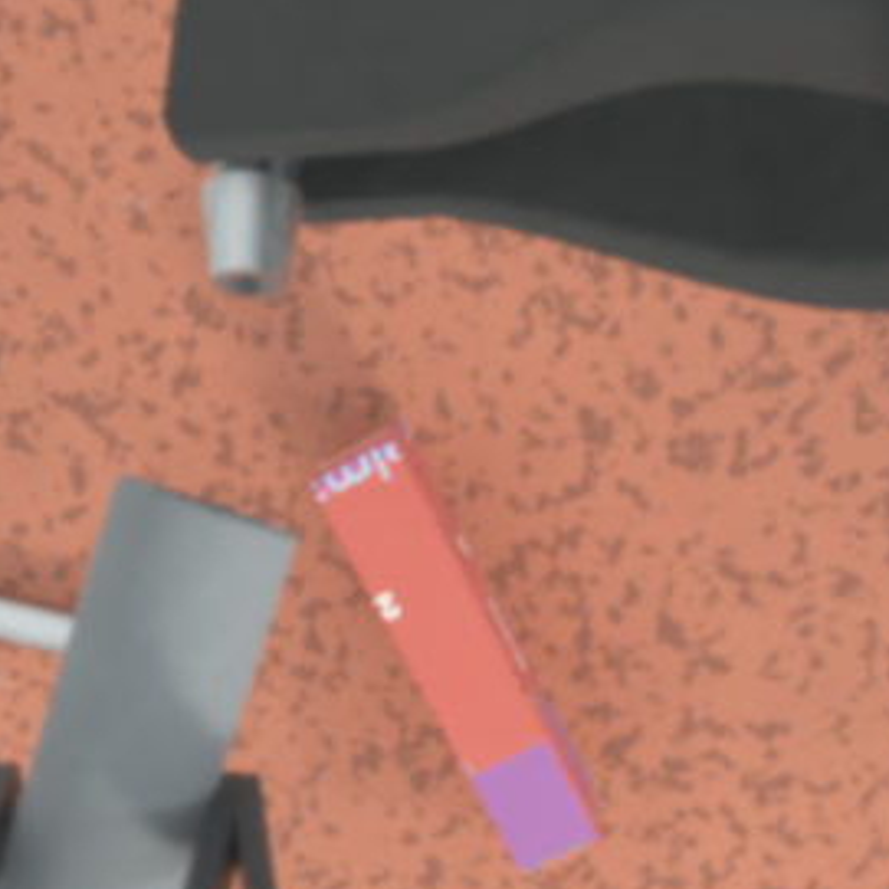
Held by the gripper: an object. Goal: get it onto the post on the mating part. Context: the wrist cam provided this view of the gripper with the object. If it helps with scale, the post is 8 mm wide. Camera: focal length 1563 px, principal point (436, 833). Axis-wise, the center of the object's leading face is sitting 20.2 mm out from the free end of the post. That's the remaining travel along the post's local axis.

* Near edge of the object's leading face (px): (201, 504)
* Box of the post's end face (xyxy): [208, 269, 289, 300]
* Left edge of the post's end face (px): (208, 281)

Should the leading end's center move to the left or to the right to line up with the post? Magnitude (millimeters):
Right, 2 mm
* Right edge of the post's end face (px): (289, 289)

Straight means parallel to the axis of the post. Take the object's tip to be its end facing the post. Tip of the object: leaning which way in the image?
Right

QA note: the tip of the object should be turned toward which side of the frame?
Left

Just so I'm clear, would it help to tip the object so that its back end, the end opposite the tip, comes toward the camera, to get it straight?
Yes

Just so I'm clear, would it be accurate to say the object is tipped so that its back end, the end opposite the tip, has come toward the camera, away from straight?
No
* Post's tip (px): (249, 285)
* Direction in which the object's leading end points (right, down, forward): [0.33, -0.93, -0.18]

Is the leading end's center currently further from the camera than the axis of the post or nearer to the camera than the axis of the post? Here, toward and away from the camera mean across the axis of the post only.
Nearer
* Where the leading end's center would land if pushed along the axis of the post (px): (221, 217)
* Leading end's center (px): (209, 504)
